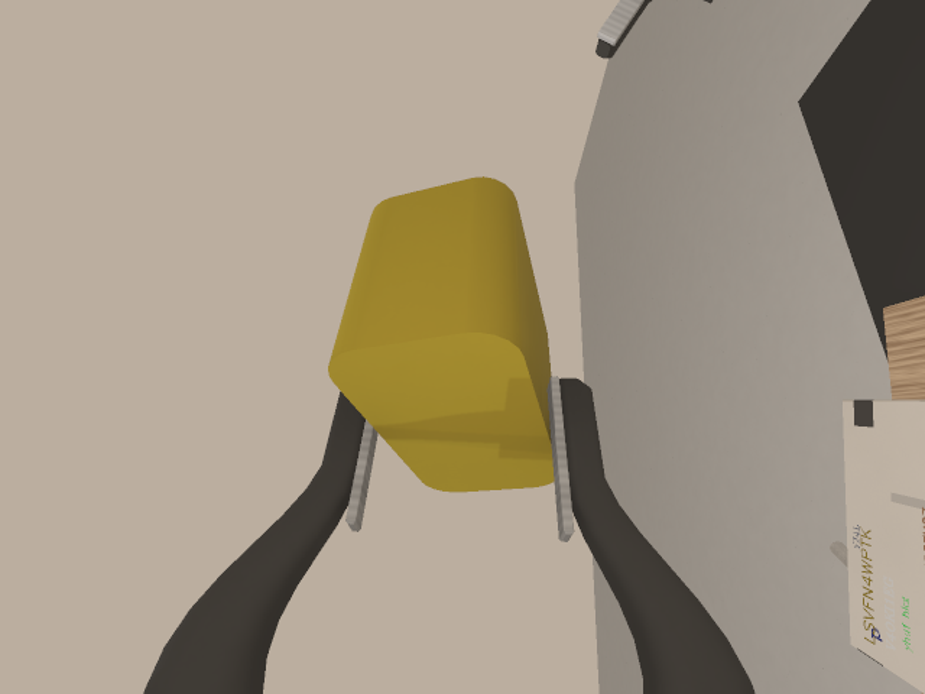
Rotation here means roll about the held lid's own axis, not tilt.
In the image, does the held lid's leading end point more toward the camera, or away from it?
away
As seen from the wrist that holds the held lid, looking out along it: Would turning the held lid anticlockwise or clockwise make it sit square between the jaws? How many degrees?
16° clockwise
